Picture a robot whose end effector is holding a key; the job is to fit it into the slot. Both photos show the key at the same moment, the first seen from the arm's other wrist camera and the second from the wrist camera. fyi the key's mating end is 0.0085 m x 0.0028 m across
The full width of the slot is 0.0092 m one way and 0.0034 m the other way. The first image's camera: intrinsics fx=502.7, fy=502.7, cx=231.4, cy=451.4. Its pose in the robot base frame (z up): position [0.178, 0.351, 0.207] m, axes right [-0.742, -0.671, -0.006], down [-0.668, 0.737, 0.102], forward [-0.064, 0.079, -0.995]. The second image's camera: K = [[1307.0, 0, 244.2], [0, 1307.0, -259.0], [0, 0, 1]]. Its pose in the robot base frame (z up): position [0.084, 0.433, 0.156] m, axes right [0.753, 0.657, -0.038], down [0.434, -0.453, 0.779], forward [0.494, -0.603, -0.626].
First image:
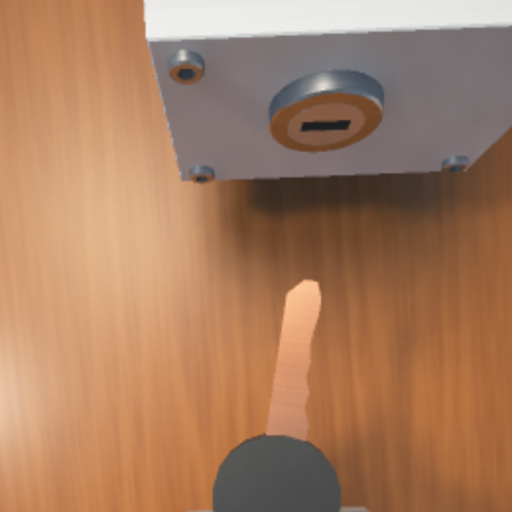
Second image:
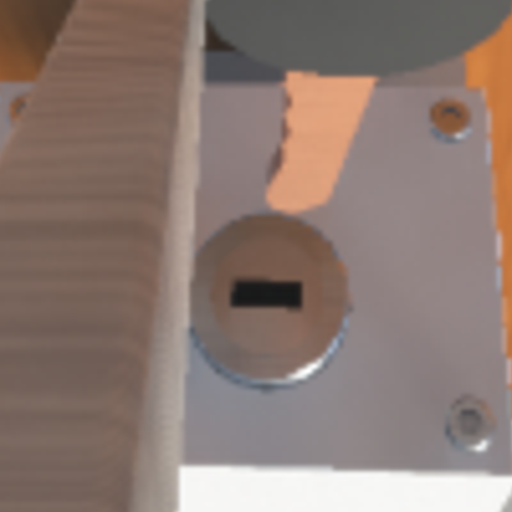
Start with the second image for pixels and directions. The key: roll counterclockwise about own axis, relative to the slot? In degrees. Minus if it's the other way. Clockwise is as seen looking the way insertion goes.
1.9

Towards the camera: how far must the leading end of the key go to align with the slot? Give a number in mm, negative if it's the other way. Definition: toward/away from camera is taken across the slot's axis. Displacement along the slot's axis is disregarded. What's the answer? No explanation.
1.8

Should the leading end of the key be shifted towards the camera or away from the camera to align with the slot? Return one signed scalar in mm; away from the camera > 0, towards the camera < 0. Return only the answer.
-1.8

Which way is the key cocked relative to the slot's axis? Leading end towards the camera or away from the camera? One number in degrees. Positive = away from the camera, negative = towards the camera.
-3.4

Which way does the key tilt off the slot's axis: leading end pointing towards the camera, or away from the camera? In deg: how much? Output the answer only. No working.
towards, 3.4°

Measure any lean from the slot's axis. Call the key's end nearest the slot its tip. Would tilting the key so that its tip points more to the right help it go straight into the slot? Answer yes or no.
yes

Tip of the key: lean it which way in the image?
Right

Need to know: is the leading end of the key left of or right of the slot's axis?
right

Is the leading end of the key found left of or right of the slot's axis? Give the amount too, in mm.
right, 3.4 mm
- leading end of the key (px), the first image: (310, 281)
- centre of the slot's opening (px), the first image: (325, 125)
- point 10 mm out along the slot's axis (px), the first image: (326, 180)
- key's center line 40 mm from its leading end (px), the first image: (279, 474)
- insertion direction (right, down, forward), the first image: [-0.04, -0.99, -0.10]
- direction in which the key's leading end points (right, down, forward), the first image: [0.14, -0.97, -0.18]
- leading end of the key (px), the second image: (285, 199)
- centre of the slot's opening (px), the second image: (267, 294)
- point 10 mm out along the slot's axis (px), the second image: (263, 269)
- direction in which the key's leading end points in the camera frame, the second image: [-0.12, 0.68, 0.72]
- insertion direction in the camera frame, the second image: [0.05, 0.63, 0.78]
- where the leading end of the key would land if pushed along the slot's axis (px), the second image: (291, 276)
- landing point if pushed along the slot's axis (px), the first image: (307, 132)
